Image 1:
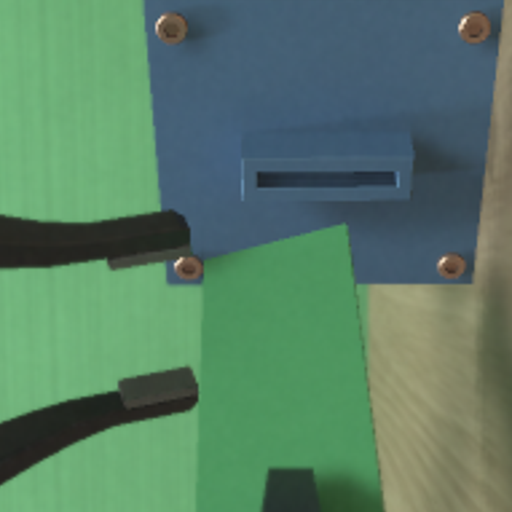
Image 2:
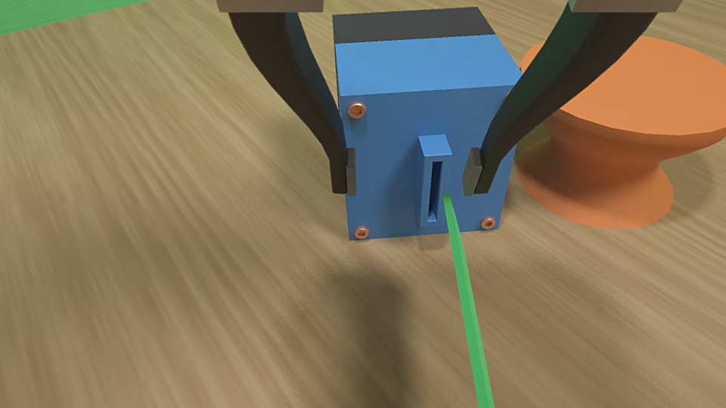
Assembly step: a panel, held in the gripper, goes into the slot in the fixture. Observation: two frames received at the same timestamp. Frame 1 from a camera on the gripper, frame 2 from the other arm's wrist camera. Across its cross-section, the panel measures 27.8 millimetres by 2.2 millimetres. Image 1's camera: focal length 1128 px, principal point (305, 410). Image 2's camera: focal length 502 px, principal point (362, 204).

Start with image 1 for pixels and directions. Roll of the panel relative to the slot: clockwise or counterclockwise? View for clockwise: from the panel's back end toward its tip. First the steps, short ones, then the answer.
Across its tip, its midline runs from (205, 263) to (347, 227)
Matched to the slot, that would run from (201, 247) to (349, 244)
So it's rolled about 16° counterclockwise
So: counterclockwise
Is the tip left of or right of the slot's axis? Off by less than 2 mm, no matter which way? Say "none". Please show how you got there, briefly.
Tip at (275, 245), slot at (327, 180)
Gap along the axis ≈ 27.1 mm
Pushed straight in, it lands at (276, 179)
Its miss has a component of 50.8 px left
Scale that way ≈ 4.83 px/mm
Offset = 50.8 / 4.83 = 10.5 mm
So: left
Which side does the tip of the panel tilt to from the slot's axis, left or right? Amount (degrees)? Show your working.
Tip at (275, 245)
50 mm back along its center line: (284, 431)
If it were straight, that would be at (273, 411)
The difference has a component of 9.6 px right
At about 6.47 px/mm, that's 9.6 / 6.47 = 1.5 mm
Its back end leans asin(1.5 / 50) = 2° that way, so its tip points left
So: left, 2 degrees
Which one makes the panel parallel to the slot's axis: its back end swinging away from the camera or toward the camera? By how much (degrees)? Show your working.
If it were straight, the panel would be seen about 30° from end-on
It's seen about 35° from end-on
Its back end leans 35 - 30 = 5° away from the camera, so its tip points toward the camera
So: toward, 5 degrees
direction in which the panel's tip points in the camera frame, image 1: [-0.05, -0.68, 0.73]
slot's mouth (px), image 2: (434, 193)
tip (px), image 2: (453, 222)
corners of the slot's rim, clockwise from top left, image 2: (432, 162), (442, 161), (436, 220), (427, 221)
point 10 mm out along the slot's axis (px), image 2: (439, 210)
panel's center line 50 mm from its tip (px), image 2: (479, 366)
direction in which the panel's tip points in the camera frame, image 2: [0.00, -0.69, 0.72]
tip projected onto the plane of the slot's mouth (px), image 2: (437, 170)
